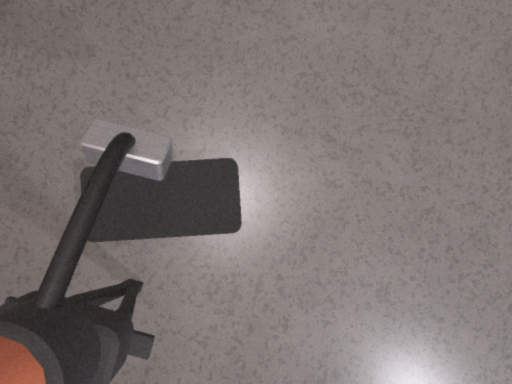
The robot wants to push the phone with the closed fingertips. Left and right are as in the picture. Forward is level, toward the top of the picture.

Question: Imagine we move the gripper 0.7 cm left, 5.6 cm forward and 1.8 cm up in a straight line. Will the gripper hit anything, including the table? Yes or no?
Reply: No
